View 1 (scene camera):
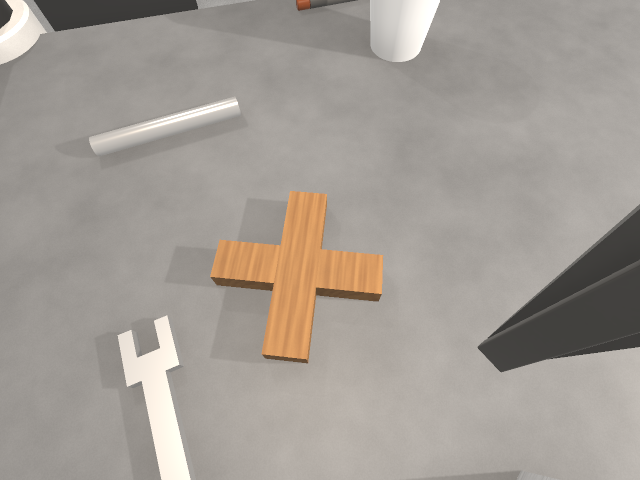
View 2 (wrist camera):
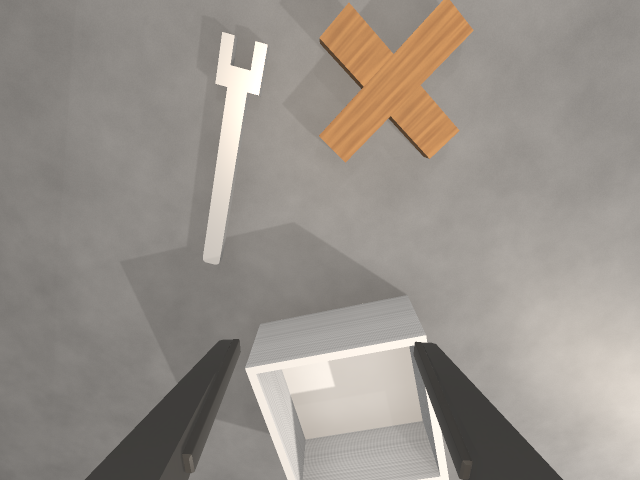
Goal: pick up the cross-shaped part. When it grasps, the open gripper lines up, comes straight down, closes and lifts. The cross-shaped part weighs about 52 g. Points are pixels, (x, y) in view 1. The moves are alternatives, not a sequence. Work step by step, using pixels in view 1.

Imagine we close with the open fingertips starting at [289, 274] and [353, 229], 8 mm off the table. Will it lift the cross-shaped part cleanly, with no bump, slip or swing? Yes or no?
Way in: a finger hits the cross-shaped part at [287, 274].
Answer: No

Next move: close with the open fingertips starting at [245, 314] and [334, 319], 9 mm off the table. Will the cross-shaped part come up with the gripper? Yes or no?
Way in: clear.
The fingers overlap it by 7 mm from their tips.
Width at the pads: 26 mm
Once gripped, the pads press on it head-on.
Weight: about 52 g
Center of mass: [298, 270], 32 mm horizontally from the middle of where it's gripped
The pads can hold that.
Answer: Yes
